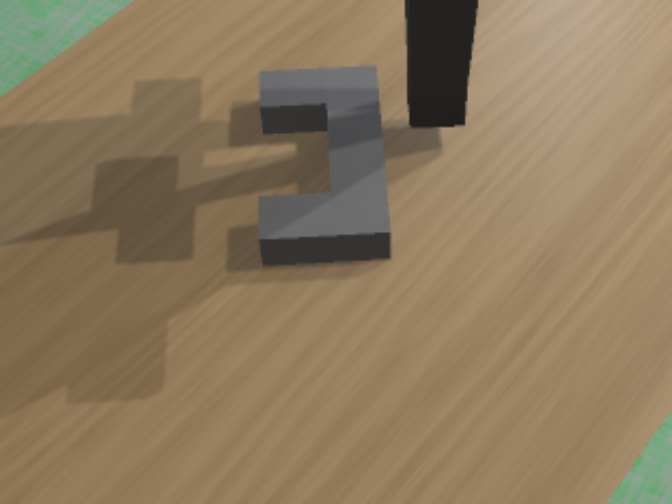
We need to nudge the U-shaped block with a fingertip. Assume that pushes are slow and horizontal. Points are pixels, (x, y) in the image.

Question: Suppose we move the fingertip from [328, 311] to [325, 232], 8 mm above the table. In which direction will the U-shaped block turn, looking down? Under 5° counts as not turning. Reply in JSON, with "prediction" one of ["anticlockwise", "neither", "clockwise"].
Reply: {"prediction": "neither"}
